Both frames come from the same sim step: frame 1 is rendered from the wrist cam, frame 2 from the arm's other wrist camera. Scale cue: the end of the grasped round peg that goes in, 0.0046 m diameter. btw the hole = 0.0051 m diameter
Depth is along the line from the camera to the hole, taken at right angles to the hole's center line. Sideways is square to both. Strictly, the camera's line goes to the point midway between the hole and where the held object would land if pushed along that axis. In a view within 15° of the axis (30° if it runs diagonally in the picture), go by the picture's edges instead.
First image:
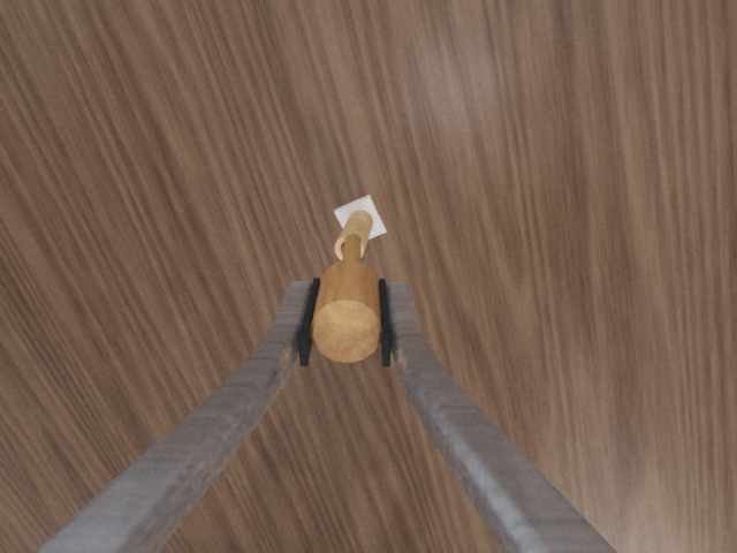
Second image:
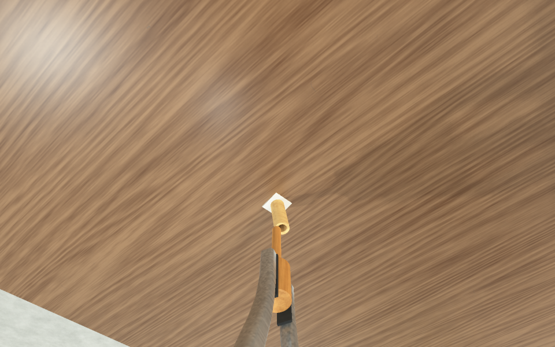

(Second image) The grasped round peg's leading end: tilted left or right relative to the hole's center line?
Right
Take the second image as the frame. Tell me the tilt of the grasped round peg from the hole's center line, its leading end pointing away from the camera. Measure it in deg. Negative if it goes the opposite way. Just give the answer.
7
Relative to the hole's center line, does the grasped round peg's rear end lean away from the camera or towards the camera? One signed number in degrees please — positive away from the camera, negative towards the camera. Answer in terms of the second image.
-7
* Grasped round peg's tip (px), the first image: [352, 241]
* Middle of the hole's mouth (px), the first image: [349, 249]
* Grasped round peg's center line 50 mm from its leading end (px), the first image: [346, 331]
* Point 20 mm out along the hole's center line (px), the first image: [335, 282]
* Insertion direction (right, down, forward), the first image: [0.13, -0.45, 0.88]
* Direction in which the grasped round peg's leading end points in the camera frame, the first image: [-0.01, -0.39, 0.92]
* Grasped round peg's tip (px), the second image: [276, 229]
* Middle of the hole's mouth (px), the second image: [282, 228]
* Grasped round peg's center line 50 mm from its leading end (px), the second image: [275, 300]
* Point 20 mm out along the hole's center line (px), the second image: [287, 254]
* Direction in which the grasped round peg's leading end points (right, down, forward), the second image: [0.00, -0.40, 0.92]
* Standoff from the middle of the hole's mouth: 1 mm
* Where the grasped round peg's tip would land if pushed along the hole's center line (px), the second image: [276, 229]
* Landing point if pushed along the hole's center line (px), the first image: [353, 240]
